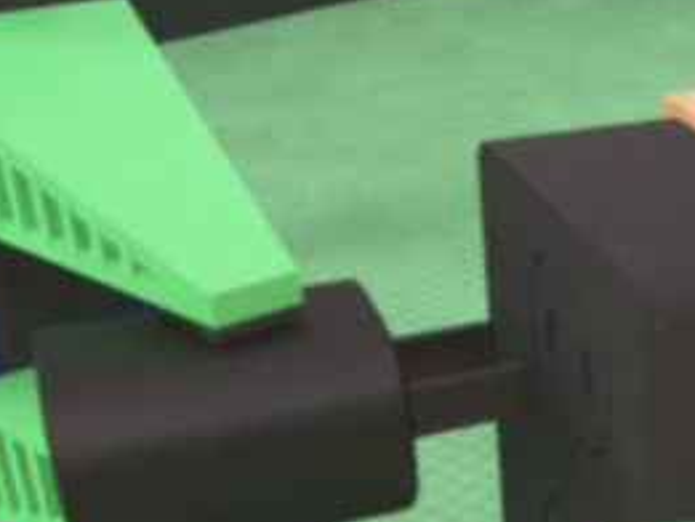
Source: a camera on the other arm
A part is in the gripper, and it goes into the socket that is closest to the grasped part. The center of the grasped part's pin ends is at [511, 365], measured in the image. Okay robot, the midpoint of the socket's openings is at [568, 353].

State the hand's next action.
It's lined up and straight, so guide it straight in.

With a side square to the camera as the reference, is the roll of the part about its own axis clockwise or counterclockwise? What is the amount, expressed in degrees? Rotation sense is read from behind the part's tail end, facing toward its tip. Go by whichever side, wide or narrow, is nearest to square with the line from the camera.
Clockwise, 27.4 degrees
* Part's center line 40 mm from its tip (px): [154, 437]
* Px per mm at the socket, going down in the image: 8.2
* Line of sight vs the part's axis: 75.7 degrees
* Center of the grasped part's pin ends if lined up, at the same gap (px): [510, 364]
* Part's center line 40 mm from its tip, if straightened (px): [153, 434]
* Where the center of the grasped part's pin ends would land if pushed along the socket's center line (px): [569, 353]
